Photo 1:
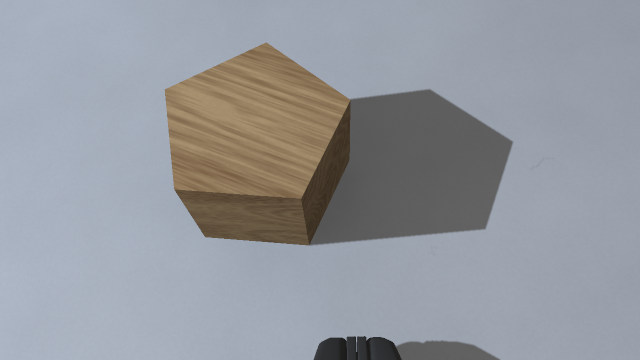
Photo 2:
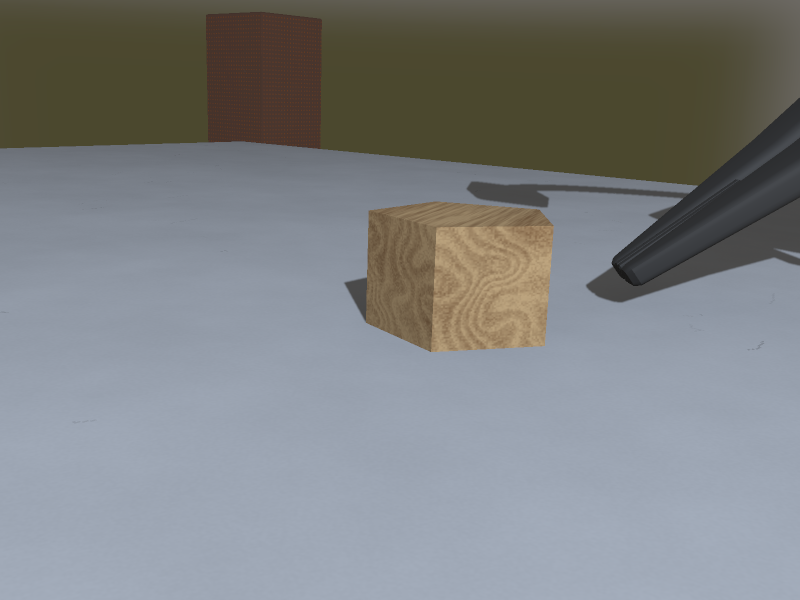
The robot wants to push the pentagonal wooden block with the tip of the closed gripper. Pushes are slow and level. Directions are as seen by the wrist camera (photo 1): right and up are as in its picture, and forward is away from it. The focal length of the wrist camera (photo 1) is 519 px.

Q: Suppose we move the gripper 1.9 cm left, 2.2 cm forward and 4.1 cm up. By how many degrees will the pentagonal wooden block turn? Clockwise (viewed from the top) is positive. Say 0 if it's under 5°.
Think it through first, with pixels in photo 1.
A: The push goes from (356, 346) to (279, 171).
In photo 1, it goes mostly up.
The center of mass is at (260, 151). Projected to the push's height, it's at (262, 160).
The push's line passes right of the center of mass.
Pushing up, right of the center of mass, turns it counterclockwise.
Answer: -9
